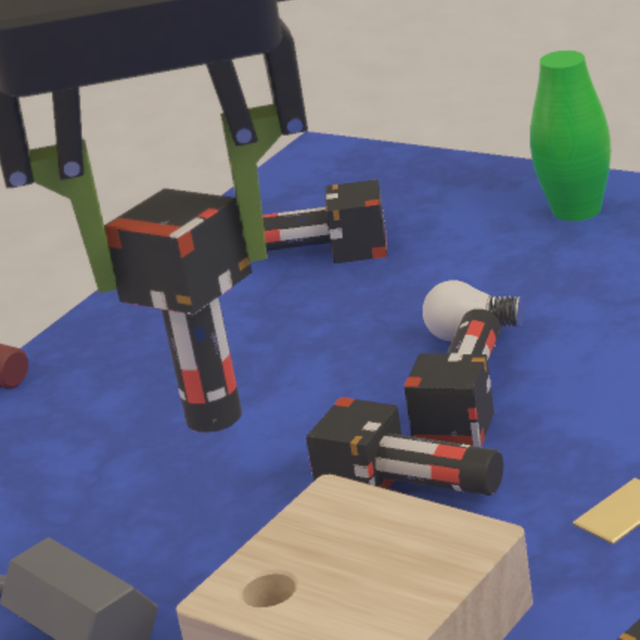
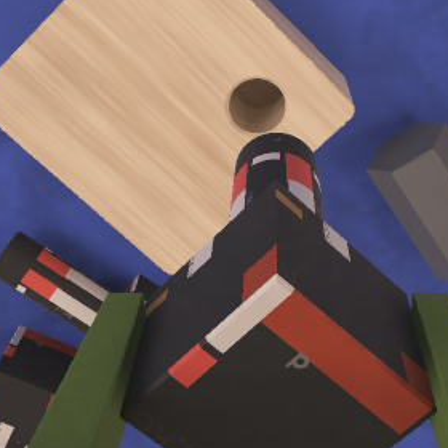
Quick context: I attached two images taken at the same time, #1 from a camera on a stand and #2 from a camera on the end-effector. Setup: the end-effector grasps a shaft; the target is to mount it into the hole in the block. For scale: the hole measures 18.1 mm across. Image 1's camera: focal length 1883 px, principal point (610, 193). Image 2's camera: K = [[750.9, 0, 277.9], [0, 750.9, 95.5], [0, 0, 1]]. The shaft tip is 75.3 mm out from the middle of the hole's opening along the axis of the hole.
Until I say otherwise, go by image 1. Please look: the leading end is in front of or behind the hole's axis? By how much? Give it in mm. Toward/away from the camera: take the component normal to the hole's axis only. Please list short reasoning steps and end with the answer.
Image 1: leading end at (214, 419), hole at (268, 588)
Image 2: leading end at (276, 168), hole at (257, 107)
Let g be the gap along the axis, d the offset away from image 1's camera, and s the offset to the right in image 1
s ≈ -6.1 mm
In image 1 it looks 54.7 mm out along the axis: 0.8 g + 0.59 d = 54.7
In image 2 it looks 12.8 mm out along the axis: 0.3 g + 0.95 d + 0.08 s = 12.8
Solving: g = 75.7 mm, d = -9.9 mm
Final answer: in front, 9.9 mm

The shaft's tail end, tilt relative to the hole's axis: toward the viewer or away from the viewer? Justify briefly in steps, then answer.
Leading end at (214, 419)
50 mm back along its center line: (184, 277)
If it were straight, that would be at (186, 280)
The difference has a component of 3.8 px away from the viewer
At about 1.5 px/mm, that's 3.8 / 1.5 = 2.5 mm
Its tail end leans asin(2.5 / 50) = 3° that way, so its leading end points toward the viewer
Final answer: away
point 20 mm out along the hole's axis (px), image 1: (258, 540)
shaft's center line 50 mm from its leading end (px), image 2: (277, 308)
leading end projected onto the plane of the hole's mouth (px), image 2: (277, 77)
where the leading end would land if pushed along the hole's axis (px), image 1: (253, 610)
